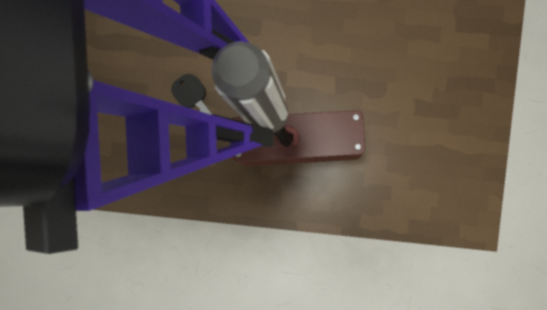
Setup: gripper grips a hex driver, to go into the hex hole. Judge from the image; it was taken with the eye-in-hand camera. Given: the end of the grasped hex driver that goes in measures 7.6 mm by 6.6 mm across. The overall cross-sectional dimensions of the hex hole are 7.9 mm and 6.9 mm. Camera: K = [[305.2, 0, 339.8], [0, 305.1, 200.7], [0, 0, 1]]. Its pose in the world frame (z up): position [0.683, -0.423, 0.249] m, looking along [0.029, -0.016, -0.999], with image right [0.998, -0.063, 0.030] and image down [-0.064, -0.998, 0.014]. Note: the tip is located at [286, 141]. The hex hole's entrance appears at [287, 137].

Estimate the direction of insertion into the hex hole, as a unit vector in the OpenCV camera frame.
[-0.03, -0.01, 1.00]
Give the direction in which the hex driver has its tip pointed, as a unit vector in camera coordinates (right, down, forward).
[-0.02, 0.04, 1.00]
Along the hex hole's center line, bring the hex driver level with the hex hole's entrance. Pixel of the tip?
[288, 143]
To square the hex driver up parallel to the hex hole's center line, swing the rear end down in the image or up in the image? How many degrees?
3° down
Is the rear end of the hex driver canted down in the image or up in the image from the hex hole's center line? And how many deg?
3° up
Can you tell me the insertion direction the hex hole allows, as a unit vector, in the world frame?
[0.00, 0.00, -1.00]
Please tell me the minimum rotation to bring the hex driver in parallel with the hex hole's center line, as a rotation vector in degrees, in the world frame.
[3, 0, 0]
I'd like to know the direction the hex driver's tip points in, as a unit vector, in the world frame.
[0.00, -0.05, -1.00]
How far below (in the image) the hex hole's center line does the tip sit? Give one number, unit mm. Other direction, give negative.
4.7
